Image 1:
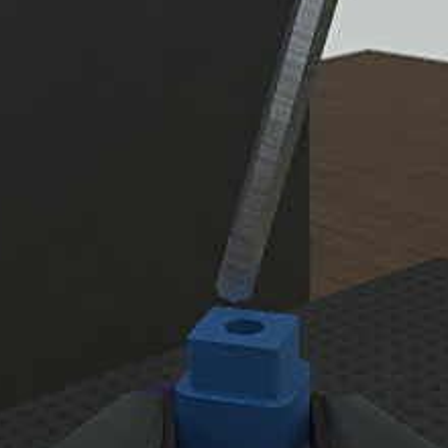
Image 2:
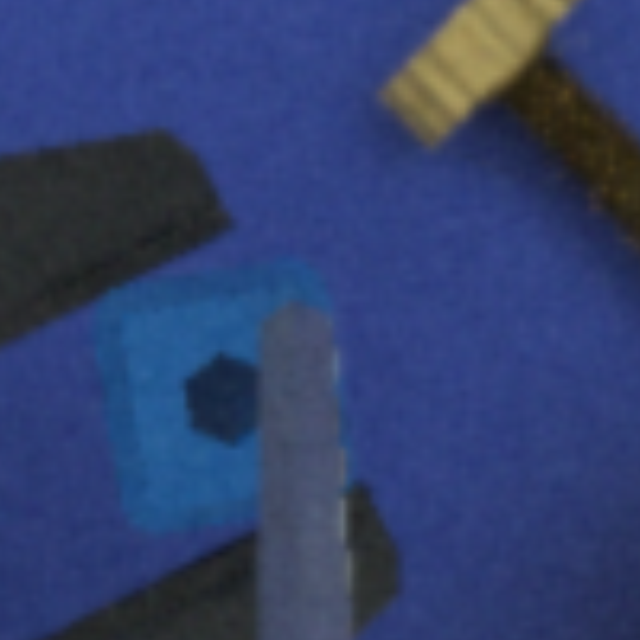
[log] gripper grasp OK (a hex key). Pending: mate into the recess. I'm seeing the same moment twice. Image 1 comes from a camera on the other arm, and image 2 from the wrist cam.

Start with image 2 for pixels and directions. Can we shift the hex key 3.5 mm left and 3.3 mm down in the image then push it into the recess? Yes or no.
No. Swing the hex key's back end 2.2° right and 16.5° up in the image, pivoting on its tip. Then make that move, and guide it straight in.
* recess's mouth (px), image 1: [244, 326]
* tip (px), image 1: [232, 293]
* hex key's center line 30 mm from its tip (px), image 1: [303, 44]
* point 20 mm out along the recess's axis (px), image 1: [245, 151]
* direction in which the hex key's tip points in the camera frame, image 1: [-0.21, 0.79, 0.58]
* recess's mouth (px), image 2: [227, 399]
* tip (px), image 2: [297, 337]
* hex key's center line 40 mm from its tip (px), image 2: [306, 619]
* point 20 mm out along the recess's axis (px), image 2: [241, 411]
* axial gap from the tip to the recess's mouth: 2.2 mm
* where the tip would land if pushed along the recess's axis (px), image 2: [295, 336]
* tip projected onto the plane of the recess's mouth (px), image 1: [232, 311]
